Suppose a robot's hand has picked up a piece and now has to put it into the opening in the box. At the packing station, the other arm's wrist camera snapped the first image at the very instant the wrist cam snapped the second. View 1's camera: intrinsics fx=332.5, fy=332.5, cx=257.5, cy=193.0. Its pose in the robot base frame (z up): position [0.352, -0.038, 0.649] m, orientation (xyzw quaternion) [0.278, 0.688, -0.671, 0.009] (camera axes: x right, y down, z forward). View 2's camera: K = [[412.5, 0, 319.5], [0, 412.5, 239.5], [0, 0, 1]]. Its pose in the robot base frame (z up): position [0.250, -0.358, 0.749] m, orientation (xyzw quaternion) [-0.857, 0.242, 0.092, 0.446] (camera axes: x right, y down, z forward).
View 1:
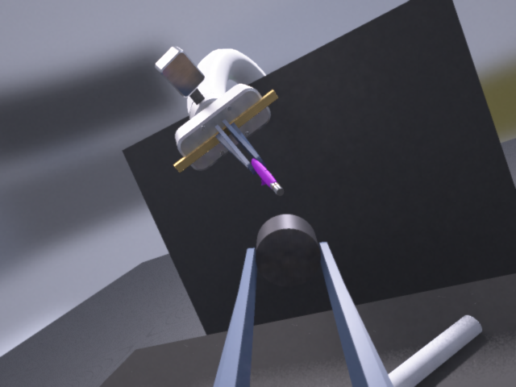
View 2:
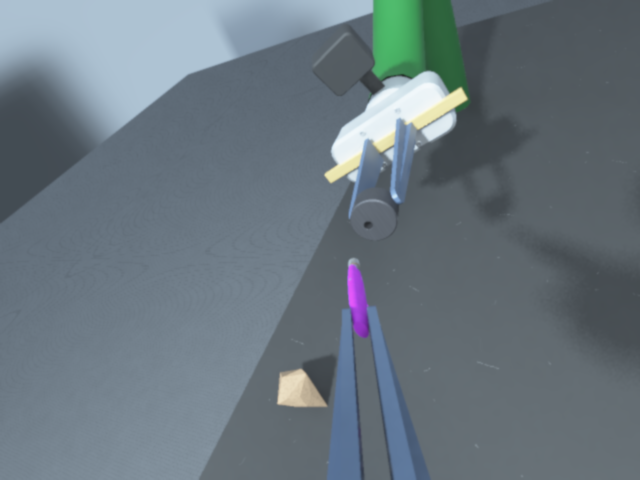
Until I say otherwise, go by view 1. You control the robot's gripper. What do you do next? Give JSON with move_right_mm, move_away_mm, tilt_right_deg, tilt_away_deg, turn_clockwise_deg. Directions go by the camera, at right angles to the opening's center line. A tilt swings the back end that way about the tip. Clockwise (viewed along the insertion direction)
{"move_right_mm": 4.4, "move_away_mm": 8.7, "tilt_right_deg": 17, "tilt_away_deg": 8, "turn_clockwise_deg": 0}
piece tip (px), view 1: x=280, y=192
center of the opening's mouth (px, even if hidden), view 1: x=295, y=242
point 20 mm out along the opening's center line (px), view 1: x=292, y=224
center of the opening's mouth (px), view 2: x=368, y=225
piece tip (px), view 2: x=353, y=263
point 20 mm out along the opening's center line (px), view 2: x=364, y=244
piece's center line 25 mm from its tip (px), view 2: x=356, y=285
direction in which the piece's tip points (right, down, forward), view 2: [0.04, -0.30, 0.95]
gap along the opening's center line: 50.3 mm
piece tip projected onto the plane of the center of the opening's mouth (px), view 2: x=366, y=210
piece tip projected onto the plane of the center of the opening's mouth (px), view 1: x=283, y=225
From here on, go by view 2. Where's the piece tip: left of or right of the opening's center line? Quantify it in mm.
2.8 mm left
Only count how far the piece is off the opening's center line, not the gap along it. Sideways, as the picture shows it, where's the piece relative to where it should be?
Too far left
